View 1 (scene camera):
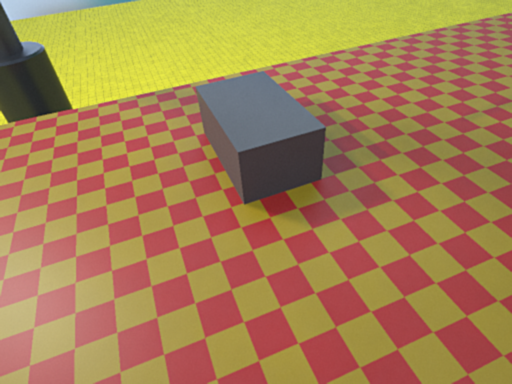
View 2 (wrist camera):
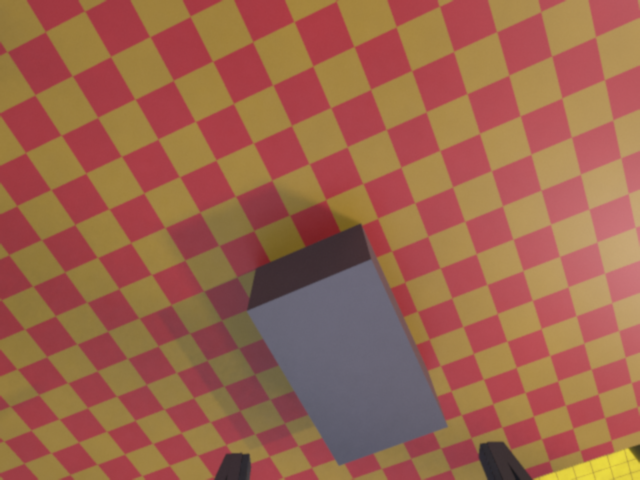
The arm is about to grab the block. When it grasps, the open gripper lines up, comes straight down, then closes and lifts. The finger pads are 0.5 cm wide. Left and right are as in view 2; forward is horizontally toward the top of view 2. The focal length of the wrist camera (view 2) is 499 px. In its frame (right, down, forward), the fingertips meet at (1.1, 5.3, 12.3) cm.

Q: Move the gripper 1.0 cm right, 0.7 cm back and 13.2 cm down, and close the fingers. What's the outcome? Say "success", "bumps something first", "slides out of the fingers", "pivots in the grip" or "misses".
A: slides out of the fingers

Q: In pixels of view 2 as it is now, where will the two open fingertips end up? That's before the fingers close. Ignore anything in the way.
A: (299, 257) and (412, 253)

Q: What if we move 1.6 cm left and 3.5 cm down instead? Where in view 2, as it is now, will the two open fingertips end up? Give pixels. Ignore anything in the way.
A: (211, 370) and (392, 362)
